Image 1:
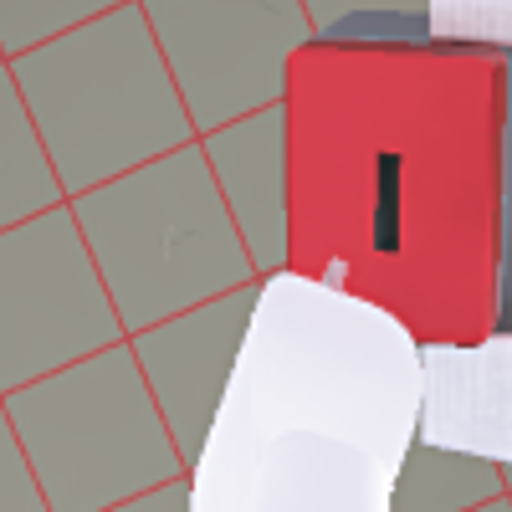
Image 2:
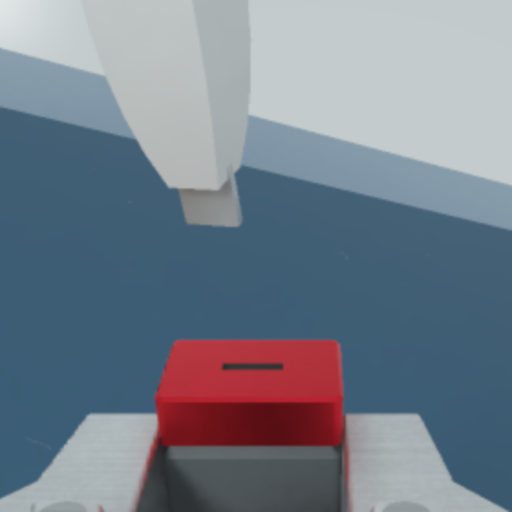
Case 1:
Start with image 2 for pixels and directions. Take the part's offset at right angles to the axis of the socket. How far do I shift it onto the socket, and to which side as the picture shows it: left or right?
3 mm to the right

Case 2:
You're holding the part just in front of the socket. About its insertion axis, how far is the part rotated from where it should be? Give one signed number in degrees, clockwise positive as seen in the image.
+21°

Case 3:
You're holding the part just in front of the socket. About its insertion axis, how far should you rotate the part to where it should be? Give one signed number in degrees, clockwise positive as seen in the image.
-21°

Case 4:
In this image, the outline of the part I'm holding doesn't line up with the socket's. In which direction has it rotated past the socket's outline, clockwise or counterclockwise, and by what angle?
Clockwise, 21°.

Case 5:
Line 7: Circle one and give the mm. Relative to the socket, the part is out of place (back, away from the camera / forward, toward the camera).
Back, away from the camera, 2 mm

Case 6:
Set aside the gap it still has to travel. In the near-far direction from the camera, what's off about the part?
It's too far from the camera.

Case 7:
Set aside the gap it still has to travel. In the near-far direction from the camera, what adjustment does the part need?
Move it nearer the camera.

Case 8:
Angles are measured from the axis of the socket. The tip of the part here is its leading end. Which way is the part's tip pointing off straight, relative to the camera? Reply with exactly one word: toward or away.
away

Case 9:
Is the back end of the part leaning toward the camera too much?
Yes

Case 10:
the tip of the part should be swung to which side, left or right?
left
